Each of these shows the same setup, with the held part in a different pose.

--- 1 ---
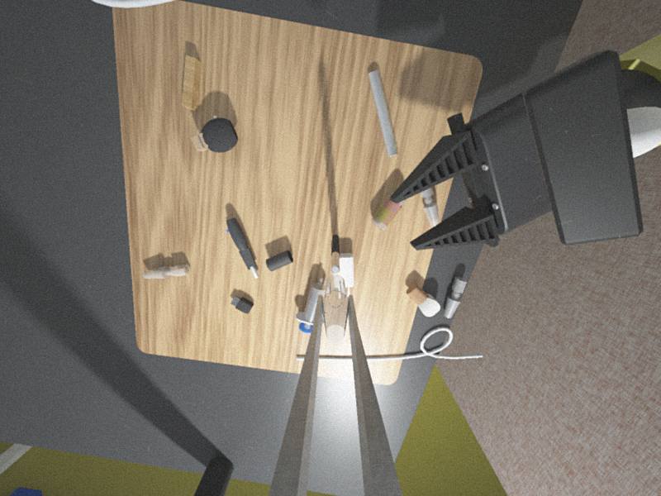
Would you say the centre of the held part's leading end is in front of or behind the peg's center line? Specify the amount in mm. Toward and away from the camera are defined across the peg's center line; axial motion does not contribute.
0.0 mm
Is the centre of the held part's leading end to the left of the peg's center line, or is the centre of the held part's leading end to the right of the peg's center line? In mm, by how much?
0.0 mm
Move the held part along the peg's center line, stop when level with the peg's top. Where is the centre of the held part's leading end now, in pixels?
(335, 269)
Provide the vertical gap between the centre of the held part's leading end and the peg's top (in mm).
27.1 mm

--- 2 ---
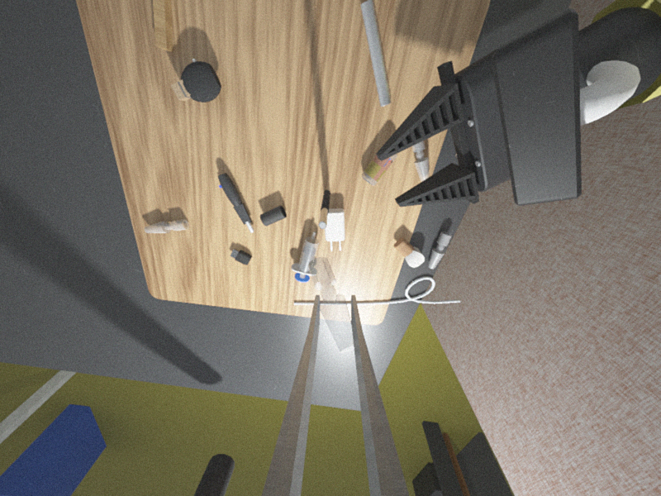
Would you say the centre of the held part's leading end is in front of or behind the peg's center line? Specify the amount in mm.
Behind, 3.7 mm
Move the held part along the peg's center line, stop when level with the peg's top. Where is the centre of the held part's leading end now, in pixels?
(322, 229)
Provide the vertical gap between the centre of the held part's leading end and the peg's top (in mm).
59.9 mm
